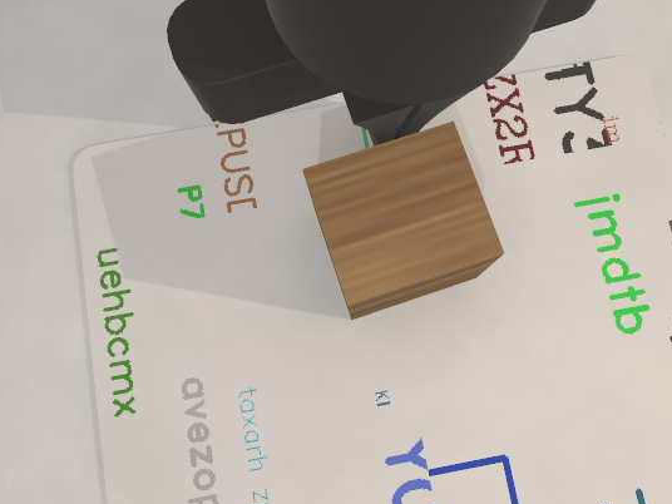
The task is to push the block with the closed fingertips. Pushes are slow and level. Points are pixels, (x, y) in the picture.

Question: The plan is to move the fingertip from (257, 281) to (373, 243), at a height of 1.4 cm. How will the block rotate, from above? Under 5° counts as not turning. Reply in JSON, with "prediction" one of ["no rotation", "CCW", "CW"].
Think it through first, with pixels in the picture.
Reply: In the picture, it goes mostly right.
The center of mass is at (398, 229). Projected to the push's height, it's at (396, 236).
The push's line passes through the center of mass.
Pushing right, through the center of mass, slides it with almost no turn.
Answer: {"prediction": "no rotation"}
